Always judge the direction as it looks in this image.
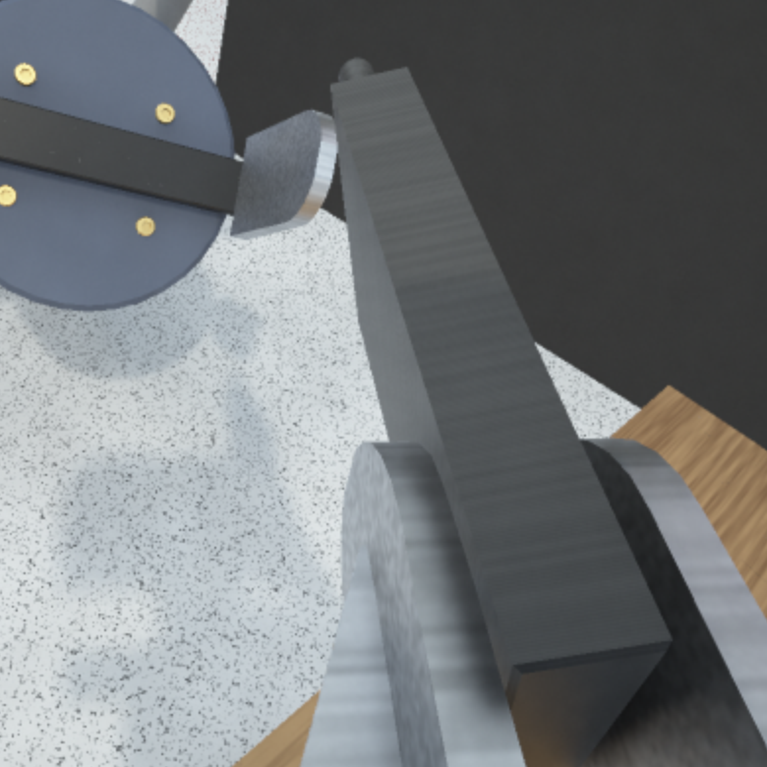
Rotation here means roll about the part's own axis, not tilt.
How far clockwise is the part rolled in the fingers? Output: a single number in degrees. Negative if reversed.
-14

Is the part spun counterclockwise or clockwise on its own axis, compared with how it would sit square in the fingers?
Counterclockwise
